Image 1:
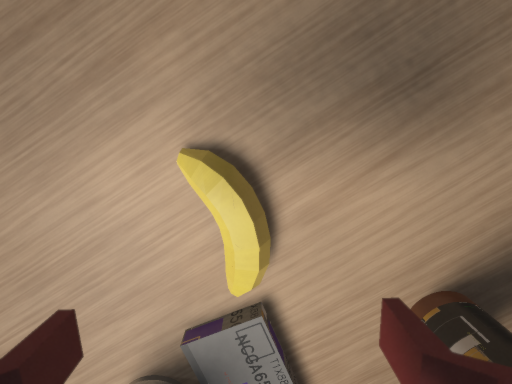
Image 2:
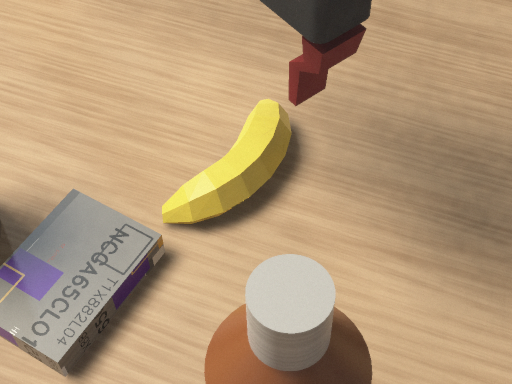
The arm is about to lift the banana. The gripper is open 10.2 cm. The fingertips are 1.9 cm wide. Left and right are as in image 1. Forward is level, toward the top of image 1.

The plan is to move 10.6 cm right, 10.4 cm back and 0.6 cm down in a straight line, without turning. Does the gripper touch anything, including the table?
Yes
